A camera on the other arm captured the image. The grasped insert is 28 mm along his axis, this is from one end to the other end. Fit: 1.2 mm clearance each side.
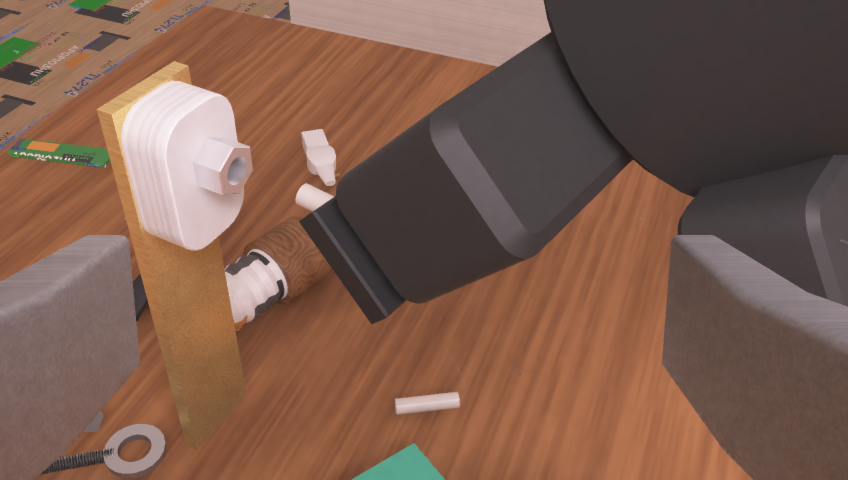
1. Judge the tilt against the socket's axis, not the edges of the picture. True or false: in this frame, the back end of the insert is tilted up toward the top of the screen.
False

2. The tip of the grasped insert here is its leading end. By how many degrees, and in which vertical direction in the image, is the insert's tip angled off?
6° up
